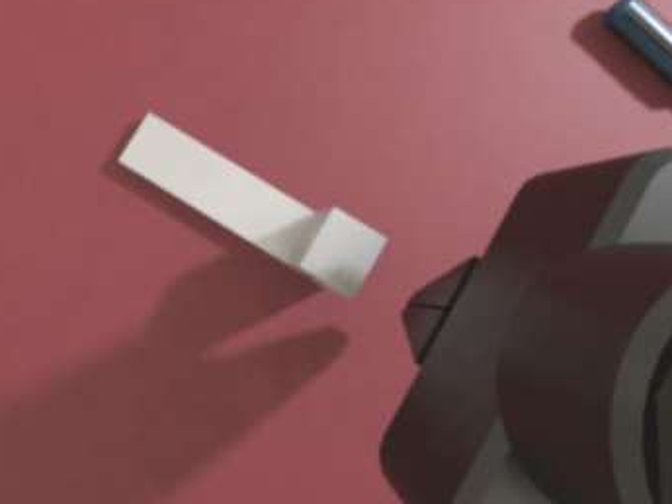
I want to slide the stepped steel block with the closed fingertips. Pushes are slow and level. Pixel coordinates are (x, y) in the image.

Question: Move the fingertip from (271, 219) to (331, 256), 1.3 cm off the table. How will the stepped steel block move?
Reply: It slides along with almost no turn.
